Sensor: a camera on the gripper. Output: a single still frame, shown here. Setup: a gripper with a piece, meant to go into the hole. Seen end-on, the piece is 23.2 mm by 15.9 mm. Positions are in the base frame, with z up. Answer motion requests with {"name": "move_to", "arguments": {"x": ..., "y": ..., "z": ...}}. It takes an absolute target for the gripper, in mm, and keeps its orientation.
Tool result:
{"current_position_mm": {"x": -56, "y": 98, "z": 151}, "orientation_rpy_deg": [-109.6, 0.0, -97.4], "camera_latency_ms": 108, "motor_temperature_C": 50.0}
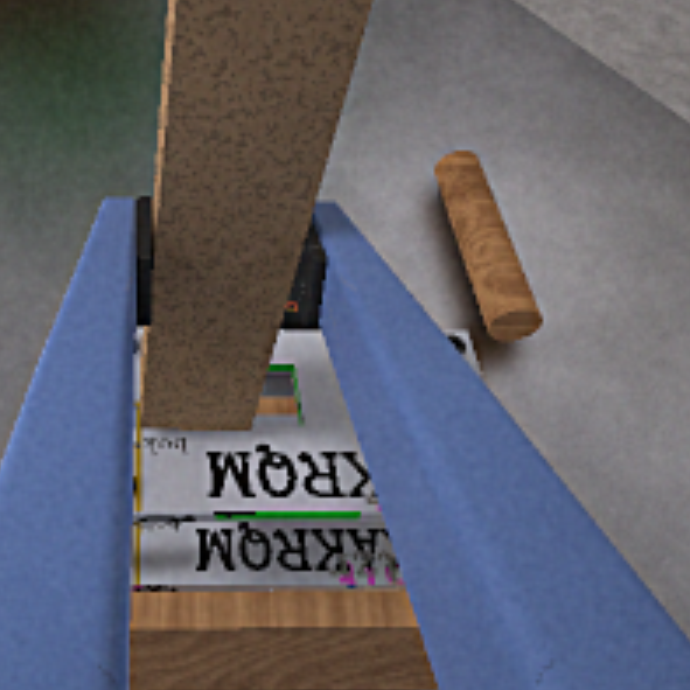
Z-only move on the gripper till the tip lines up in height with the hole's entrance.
{"name": "move_to", "arguments": {"x": -56, "y": 98, "z": 148}}
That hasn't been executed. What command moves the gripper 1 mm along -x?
{"name": "move_to", "arguments": {"x": -57, "y": 98, "z": 151}}
